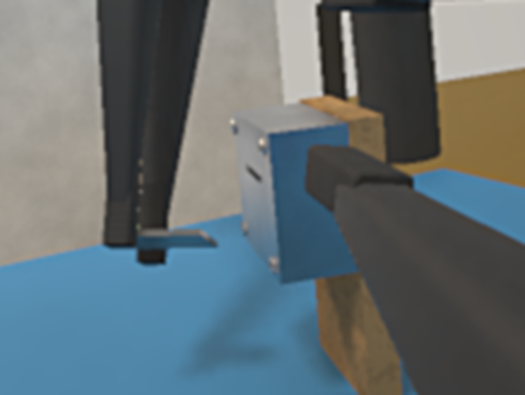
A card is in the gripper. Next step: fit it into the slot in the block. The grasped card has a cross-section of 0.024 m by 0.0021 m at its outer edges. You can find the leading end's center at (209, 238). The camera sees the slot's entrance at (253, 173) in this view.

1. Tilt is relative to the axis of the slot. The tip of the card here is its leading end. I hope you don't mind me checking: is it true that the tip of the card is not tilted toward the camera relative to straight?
No
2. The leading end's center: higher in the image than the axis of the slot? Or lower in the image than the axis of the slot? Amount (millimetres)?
lower, 20.6 mm
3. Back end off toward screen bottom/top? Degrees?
Toward screen top, 6°
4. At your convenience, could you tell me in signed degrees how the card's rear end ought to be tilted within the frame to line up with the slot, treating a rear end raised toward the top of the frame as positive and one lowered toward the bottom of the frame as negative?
-6°
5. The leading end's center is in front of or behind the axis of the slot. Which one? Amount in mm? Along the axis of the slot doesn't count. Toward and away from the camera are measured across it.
Hard to tell from this view: somewhere between 1.0 mm behind and 19.0 mm behind. A closer look or another angle would help.
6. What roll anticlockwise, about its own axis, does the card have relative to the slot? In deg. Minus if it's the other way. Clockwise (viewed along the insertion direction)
29
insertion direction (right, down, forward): [0.97, -0.12, 0.23]
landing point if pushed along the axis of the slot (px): (258, 230)
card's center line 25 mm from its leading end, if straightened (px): (140, 249)
